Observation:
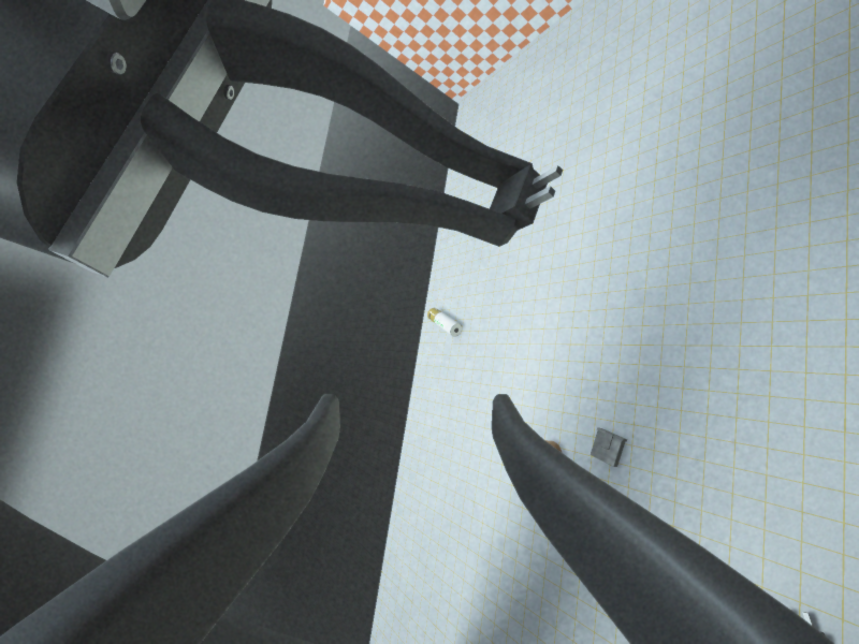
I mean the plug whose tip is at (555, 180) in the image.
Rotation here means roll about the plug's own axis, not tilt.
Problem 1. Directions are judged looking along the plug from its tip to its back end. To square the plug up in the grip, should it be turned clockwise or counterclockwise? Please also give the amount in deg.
4.3° counterclockwise
